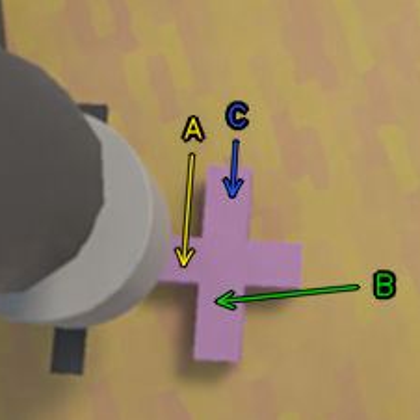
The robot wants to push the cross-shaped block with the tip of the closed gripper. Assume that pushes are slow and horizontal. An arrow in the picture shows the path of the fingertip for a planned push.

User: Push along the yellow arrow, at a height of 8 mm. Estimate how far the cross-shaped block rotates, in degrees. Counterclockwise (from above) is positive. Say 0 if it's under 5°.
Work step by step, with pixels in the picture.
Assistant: The push goes from (192, 154) to (183, 264).
In the picture, it goes mostly down.
The center of mass is at (224, 264).
The push's line passes left of the center of mass.
Pushing down, left of the center of mass, turns it counterclockwise.
Answer: 23
